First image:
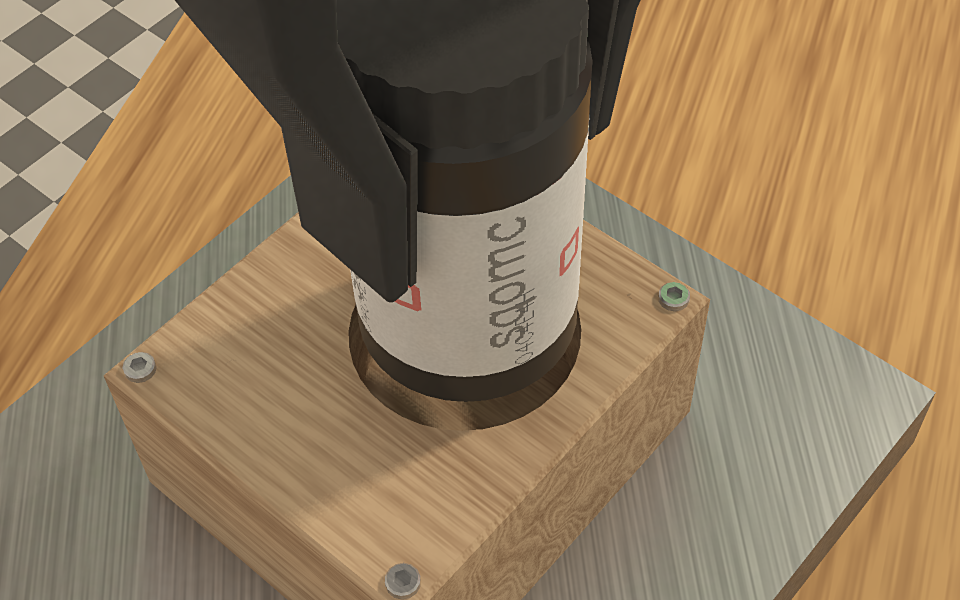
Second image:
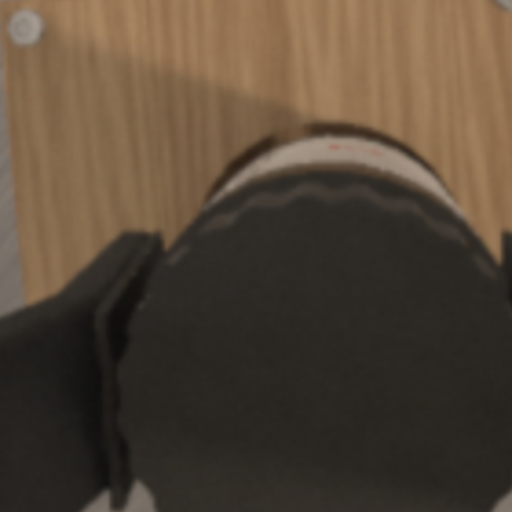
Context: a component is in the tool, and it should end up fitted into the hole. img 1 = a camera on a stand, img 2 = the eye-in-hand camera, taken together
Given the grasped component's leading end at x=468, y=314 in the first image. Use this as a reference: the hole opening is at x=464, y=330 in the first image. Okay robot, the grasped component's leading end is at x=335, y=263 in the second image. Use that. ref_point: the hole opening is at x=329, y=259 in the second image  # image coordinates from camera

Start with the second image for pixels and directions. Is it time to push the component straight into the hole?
Yes. It's lined up and straight, so slide it straight in.
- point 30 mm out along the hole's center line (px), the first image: x=459, y=239
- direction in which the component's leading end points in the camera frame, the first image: [0.02, 0.59, 0.80]
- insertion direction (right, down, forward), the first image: [0.02, 0.59, 0.81]
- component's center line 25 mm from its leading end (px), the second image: x=333, y=291
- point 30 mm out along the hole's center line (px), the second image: x=324, y=292
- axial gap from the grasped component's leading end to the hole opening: 4 mm
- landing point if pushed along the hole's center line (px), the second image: x=336, y=259
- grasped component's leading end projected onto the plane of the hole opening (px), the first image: x=468, y=326
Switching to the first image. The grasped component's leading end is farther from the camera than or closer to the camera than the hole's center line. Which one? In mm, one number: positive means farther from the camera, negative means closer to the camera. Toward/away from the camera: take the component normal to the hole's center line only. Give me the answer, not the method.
1
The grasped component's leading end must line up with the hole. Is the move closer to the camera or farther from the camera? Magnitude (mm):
1 mm closer
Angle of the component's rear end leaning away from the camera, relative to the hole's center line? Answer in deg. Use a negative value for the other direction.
0
